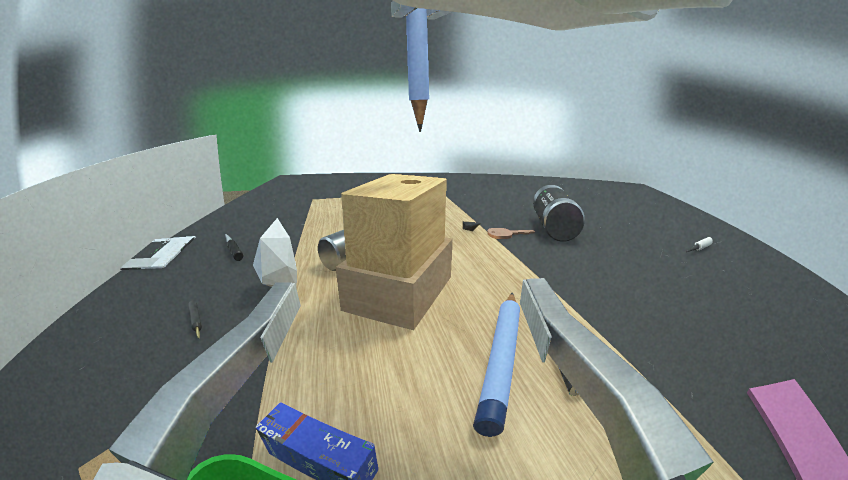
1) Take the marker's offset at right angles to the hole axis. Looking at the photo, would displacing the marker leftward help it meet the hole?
Yes
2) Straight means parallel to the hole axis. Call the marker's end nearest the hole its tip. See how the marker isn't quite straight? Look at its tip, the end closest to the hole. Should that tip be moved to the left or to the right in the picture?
Left
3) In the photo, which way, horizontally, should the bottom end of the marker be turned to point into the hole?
Left
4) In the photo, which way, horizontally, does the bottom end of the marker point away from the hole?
Right
